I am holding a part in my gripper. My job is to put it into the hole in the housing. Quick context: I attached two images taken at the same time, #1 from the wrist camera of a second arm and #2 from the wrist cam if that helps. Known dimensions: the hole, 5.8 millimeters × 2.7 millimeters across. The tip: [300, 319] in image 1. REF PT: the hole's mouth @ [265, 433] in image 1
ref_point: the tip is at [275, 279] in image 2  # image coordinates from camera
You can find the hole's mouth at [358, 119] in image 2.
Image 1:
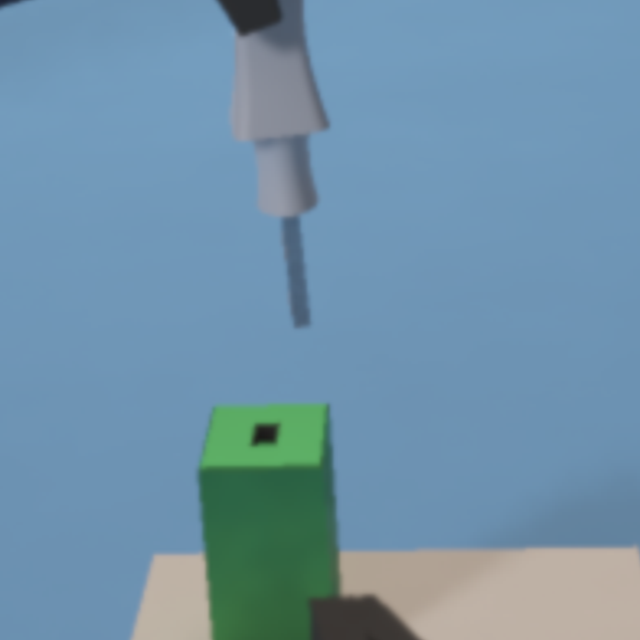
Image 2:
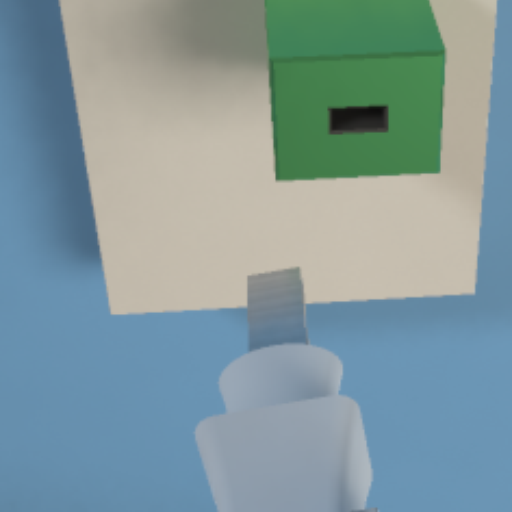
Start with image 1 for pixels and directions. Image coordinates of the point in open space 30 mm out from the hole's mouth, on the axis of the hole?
[248, 201]
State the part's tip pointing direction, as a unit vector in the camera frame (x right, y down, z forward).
[0.12, 0.96, 0.24]
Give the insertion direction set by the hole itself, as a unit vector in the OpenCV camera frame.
[0.08, 0.97, 0.25]
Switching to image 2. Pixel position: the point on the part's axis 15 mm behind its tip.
[281, 382]
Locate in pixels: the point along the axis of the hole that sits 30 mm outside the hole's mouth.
[391, 298]
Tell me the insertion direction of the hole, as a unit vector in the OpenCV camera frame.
[-0.09, -0.58, 0.81]
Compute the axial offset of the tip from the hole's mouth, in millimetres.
18.7
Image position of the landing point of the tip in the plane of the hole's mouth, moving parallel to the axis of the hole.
[269, 173]
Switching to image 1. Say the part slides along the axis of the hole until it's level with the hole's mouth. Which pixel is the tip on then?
[310, 468]
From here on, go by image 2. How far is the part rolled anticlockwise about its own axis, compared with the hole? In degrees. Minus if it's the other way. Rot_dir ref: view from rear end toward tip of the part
8.0
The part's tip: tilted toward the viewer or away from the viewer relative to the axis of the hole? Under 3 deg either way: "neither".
neither
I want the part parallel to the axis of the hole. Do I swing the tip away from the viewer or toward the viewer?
toward
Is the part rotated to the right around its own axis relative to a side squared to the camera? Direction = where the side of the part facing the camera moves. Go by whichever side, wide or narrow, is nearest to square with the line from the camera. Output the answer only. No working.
no
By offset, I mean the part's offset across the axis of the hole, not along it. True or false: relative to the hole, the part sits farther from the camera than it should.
True
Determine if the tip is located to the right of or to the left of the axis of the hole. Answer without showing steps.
left
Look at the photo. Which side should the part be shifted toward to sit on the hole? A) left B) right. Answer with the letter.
B
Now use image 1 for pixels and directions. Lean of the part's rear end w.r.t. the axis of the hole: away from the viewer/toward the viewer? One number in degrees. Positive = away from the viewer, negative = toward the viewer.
0.3
